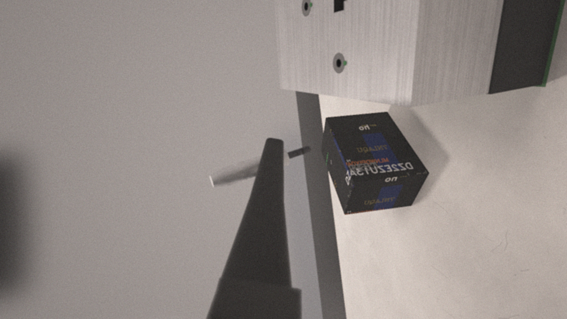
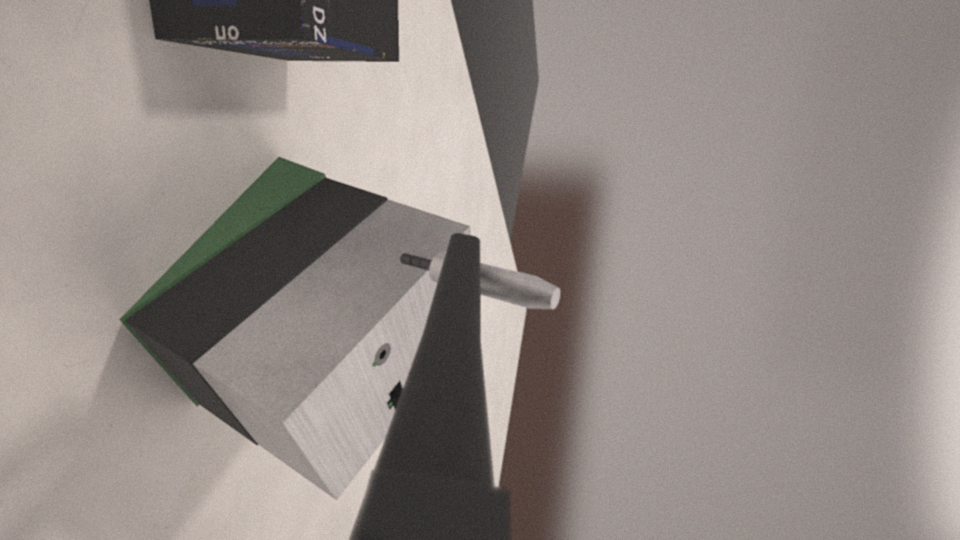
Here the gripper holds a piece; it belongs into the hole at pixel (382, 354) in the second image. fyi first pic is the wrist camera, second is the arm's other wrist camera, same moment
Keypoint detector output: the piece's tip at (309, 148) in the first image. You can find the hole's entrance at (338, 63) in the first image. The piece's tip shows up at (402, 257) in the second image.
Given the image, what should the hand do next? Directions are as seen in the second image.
Swing the piece's tail end 5° toward the bottom of the picture and 5° further from the camera, pivoting on its leading end. Move the piece 32.1 mm toward the bottom of the picture and 29.2 mm further from the camera. Then slide it straight in.
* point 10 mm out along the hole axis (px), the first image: (320, 64)
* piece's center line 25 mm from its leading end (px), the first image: (265, 163)
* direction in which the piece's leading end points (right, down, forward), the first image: [0.89, -0.30, 0.35]
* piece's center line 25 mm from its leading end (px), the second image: (469, 275)
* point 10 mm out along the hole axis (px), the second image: (404, 365)
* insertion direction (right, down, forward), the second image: [-0.85, -0.31, 0.43]
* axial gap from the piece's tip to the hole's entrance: 9.6 mm
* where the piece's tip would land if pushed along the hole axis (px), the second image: (379, 248)
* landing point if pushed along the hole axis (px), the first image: (324, 145)
